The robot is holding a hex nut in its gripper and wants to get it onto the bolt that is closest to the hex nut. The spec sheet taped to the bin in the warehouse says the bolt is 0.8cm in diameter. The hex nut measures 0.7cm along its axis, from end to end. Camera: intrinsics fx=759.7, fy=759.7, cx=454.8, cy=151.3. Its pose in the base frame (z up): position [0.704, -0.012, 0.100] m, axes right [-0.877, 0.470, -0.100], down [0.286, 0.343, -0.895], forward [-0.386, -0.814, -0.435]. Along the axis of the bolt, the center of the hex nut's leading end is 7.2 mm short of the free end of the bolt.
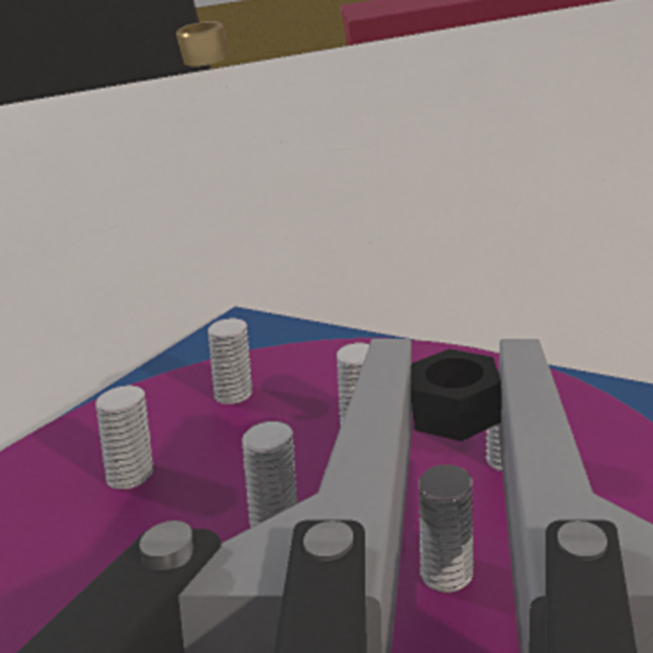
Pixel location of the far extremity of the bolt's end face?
(445, 463)

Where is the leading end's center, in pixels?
(455, 413)

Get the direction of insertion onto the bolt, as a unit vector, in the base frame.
[0.18, 0.15, -0.97]

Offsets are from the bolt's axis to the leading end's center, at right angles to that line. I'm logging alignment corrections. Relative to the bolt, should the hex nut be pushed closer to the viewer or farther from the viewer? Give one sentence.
It should be pushed closer to the viewer.

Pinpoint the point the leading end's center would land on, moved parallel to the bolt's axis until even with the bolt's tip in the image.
(456, 456)

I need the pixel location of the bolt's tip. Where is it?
(445, 480)

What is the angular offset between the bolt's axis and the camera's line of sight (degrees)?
53

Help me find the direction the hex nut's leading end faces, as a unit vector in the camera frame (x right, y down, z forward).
[0.03, 0.97, 0.23]

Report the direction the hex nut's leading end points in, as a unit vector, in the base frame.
[0.16, 0.16, -0.97]

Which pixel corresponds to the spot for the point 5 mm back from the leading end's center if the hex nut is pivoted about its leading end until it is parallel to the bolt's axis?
(455, 383)

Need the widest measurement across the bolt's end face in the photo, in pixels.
53

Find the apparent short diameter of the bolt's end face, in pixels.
34

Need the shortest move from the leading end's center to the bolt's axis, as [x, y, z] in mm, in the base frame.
[3.9, 4.1, 1.3]

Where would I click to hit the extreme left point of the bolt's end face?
(418, 481)
